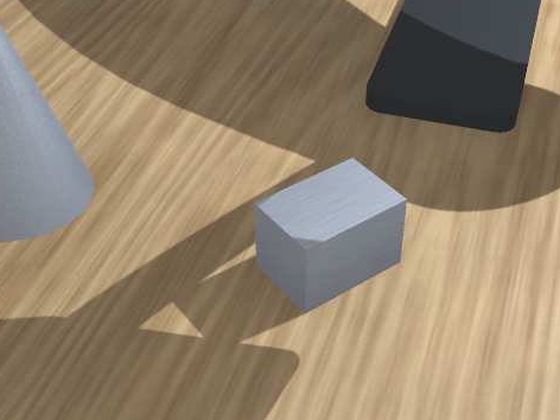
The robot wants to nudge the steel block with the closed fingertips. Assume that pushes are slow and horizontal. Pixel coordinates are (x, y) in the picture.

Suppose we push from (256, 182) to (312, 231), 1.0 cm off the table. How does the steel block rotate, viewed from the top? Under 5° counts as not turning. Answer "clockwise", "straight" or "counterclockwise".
straight
